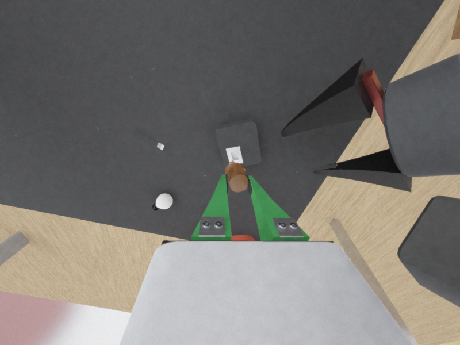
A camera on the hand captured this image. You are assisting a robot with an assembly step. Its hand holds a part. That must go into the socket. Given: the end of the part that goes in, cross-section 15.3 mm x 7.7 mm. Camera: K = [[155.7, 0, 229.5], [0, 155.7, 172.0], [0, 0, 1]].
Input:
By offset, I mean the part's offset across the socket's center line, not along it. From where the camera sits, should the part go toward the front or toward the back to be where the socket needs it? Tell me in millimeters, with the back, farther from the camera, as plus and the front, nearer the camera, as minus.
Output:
-3 mm

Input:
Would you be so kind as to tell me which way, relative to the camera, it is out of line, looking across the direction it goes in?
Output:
Away from the camera

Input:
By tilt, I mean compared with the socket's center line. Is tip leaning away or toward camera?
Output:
away

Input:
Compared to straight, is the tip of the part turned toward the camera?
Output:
No

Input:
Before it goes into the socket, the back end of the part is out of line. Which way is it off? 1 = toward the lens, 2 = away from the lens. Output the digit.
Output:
1

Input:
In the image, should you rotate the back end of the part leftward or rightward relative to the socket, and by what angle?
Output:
Leftward, 13.1°

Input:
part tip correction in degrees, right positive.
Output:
13.1
